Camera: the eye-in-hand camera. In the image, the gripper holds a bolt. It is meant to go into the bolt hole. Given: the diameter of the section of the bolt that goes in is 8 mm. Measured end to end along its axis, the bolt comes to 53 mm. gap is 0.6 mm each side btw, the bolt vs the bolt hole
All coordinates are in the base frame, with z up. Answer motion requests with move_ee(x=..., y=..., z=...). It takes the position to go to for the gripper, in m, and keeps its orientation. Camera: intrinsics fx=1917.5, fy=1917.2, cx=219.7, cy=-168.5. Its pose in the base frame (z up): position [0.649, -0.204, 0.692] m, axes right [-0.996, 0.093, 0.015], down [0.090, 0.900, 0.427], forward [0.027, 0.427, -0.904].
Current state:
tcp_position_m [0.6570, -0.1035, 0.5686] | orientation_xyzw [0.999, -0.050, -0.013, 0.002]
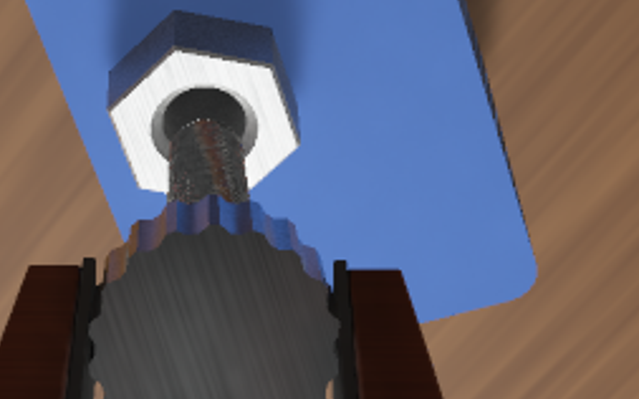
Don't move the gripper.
move_ee(x=0.6570, y=-0.1035, z=0.5686)

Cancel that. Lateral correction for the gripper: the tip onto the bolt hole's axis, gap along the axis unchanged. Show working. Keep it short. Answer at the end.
Now at [0.6570, -0.1035, 0.5686]
Move by [0.0004, 0.0033, 0.0000]
x: 0.6570 + 0.0004 = 0.6574
y: -0.1035 + 0.0033 = -0.1002
z: 0.5686 + 0.0000 = 0.5686
Answer: move_ee(x=0.6574, y=-0.1002, z=0.5686)
